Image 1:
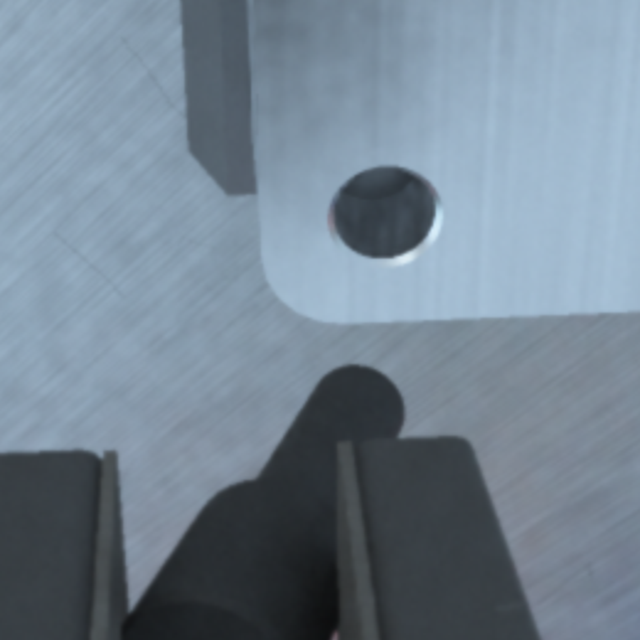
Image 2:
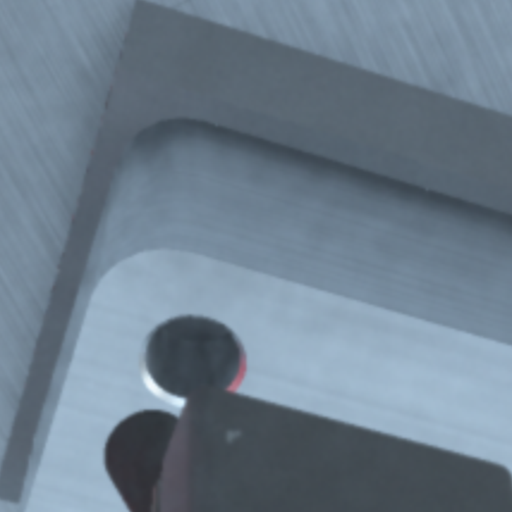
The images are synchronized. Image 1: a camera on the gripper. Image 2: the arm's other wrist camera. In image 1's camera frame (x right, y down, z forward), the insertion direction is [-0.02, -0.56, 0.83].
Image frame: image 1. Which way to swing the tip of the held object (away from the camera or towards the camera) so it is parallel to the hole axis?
Towards
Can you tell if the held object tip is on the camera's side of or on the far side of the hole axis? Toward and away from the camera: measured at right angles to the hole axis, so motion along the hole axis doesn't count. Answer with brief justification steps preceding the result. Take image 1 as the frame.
Image 1: tip at (359, 406), hole at (385, 217)
Image 2: tip at (147, 450), hole at (192, 362)
Let g be the gap along the axis, d the offset away from image 1's camera, and s the offset to the right in image 1
s ≈ -5.0 mm
In image 1 it looks 15.0 mm out along the axis: 0.49 g + 0.87 d + 0.03 s = 15.0
In image 2 it looks -3.2 mm across the axis (right is positive): -1.0 d - 0.06 s = -3.2
Solving: g = 24.7 mm, d = 3.5 mm
=> Far side
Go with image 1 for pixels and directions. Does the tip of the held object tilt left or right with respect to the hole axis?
Right
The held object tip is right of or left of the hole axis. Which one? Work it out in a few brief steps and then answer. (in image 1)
Tip at (359, 406), hole at (385, 217)
Gap along the axis ≈ 24.6 mm
Pushed straight in, it lands at (338, 259)
Its miss has a component of 53.2 px left
Scale that way ≈ 10.66 px/mm
Offset = 53.2 / 10.66 = 5.0 mm
=> Left
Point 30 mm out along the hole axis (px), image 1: (420, 398)
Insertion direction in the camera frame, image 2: [0.00, -0.53, 0.85]
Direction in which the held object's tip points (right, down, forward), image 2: [-0.29, -0.33, 0.90]
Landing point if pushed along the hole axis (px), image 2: (163, 313)
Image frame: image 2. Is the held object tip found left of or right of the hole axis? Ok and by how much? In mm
3.3 mm left
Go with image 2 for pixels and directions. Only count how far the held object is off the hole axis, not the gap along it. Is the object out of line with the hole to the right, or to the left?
left
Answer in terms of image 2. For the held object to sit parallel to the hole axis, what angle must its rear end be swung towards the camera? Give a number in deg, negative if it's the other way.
-14
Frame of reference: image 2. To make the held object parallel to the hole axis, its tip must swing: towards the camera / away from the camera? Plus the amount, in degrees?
14° towards
